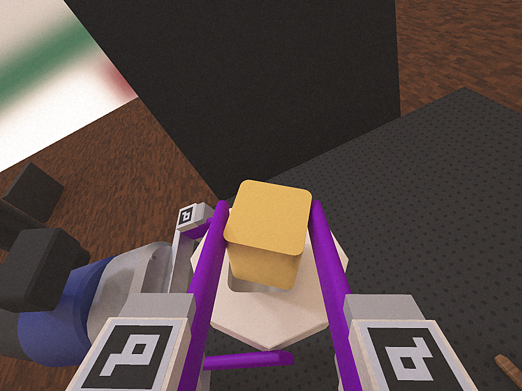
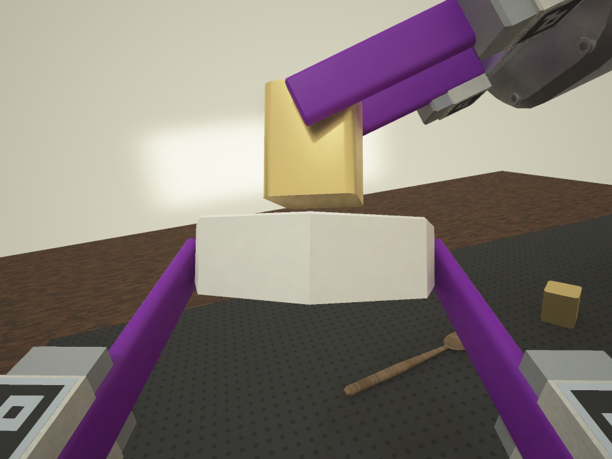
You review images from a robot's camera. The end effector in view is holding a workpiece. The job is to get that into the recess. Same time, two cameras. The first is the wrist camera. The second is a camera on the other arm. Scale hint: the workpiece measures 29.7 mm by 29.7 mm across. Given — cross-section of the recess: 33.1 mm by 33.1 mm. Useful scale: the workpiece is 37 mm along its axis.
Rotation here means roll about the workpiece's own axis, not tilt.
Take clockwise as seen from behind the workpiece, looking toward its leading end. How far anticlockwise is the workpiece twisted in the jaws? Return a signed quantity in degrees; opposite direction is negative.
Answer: -12.5
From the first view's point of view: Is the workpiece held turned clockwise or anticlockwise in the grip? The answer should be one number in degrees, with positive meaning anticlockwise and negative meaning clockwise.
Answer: -12.5
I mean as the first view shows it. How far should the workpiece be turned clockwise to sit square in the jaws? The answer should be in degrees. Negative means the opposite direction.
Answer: -12.5
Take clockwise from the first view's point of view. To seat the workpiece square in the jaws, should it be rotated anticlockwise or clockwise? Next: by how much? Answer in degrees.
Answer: anticlockwise, 12.5°
